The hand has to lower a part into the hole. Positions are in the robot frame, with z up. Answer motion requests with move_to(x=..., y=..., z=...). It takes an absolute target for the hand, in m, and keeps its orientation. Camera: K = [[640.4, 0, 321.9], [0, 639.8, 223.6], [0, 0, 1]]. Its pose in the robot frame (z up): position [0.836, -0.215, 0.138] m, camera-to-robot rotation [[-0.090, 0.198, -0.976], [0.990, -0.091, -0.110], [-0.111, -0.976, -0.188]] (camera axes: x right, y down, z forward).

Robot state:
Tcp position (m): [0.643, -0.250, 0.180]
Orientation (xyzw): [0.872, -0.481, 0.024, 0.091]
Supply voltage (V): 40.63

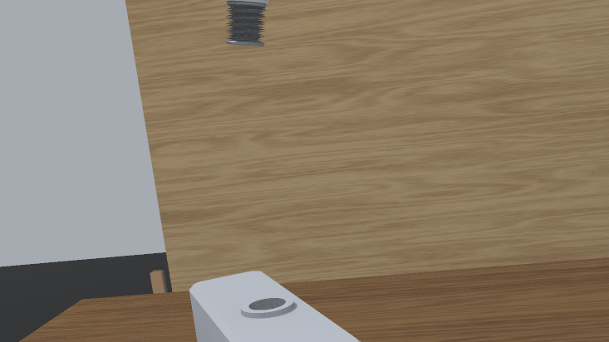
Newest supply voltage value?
40.63 V
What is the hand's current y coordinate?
-0.250 m
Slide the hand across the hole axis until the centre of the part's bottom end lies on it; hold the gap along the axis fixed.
move_to(x=0.632, y=-0.256, z=0.180)
